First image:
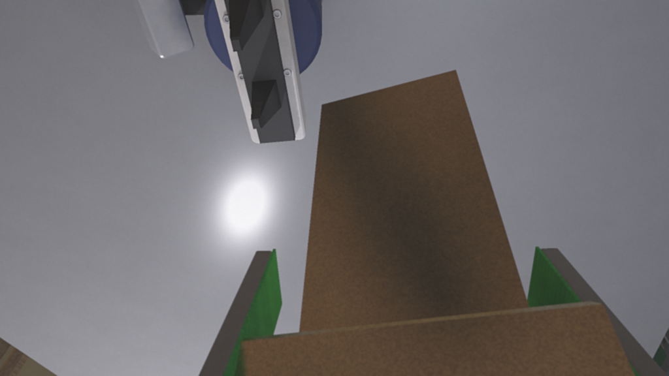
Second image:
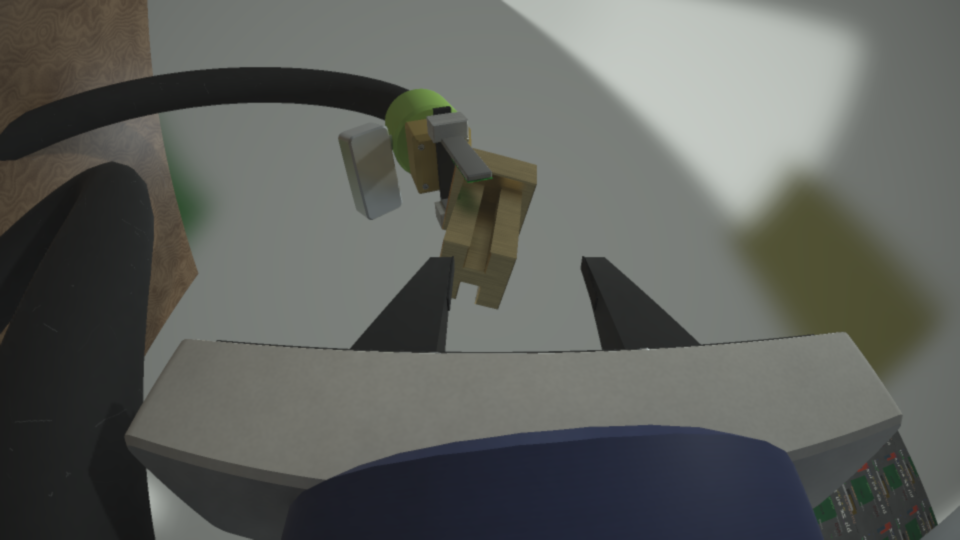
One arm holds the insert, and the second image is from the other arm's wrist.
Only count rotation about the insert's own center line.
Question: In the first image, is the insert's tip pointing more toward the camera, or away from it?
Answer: Away

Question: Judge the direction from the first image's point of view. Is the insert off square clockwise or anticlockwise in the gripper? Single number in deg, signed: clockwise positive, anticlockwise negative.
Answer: -15
